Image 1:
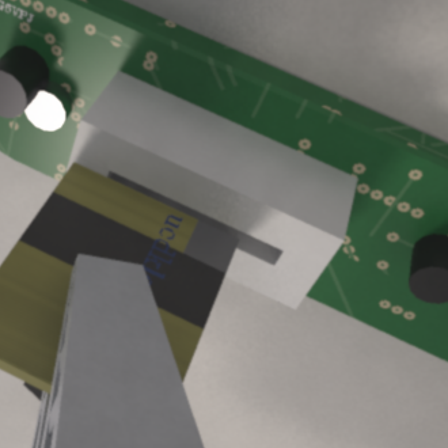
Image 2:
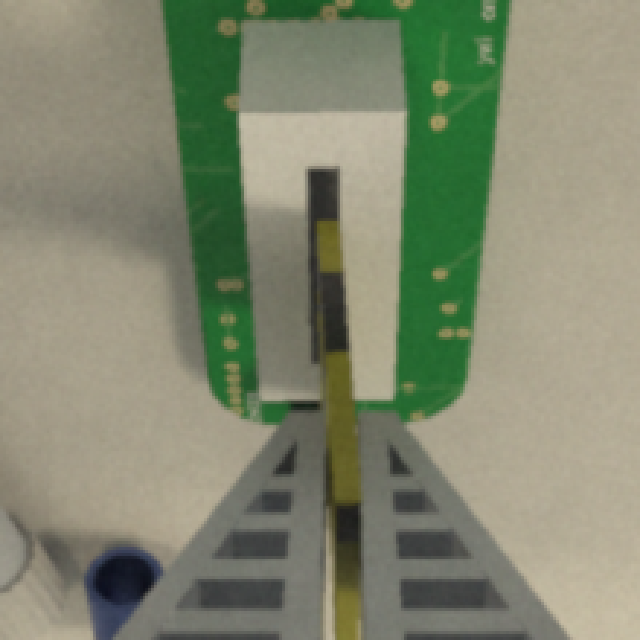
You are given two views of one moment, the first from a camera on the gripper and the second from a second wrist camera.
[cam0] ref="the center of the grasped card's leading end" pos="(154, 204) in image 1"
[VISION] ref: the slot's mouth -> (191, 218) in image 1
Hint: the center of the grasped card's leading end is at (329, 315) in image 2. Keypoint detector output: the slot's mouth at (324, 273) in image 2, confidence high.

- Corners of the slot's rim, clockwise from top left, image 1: (109, 170), (283, 251), (274, 265), (103, 186)
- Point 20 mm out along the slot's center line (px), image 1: (142, 323)
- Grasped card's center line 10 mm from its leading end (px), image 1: (127, 253)
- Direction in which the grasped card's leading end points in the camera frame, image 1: [0.37, -0.64, 0.68]
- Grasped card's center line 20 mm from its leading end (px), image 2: (340, 475)
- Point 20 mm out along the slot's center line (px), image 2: (326, 434)
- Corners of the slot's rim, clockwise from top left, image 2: (306, 166), (340, 166), (340, 363), (311, 364)
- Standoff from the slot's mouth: 0.2 mm
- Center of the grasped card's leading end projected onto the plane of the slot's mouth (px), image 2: (329, 313)
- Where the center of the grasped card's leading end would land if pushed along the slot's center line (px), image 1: (154, 203)
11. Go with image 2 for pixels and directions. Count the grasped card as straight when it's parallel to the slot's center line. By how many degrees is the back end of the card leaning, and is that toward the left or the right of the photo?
2°, toward the right.
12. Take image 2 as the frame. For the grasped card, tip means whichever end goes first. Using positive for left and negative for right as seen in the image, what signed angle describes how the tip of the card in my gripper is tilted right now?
2°
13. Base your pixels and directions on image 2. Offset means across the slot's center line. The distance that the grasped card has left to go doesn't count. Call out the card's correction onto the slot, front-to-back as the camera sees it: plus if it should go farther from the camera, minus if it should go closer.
-5.3 mm
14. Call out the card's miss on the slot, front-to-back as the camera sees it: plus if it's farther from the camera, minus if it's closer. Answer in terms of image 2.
+5.3 mm
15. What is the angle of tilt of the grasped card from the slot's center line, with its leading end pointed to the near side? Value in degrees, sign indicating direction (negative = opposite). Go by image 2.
0
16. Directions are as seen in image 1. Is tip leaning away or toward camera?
toward
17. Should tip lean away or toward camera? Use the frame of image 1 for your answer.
away
